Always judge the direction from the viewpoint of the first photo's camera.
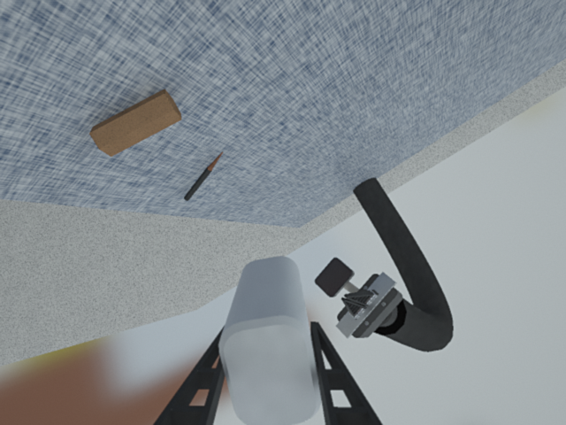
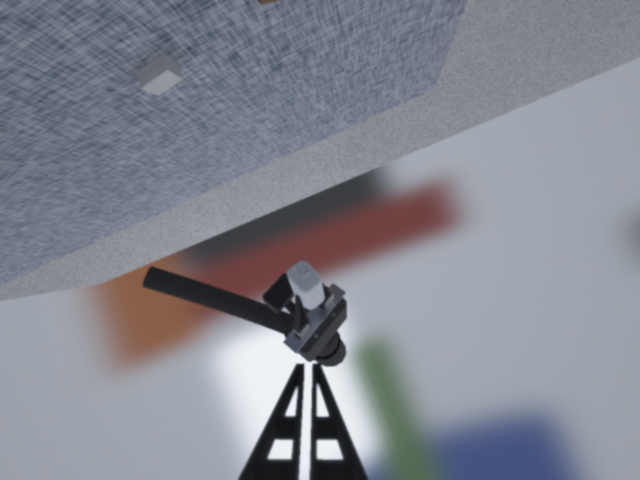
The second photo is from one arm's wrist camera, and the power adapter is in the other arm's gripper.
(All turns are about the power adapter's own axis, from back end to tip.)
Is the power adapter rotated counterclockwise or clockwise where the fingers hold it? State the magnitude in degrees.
Counterclockwise, 11°
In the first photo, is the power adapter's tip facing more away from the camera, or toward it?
Away
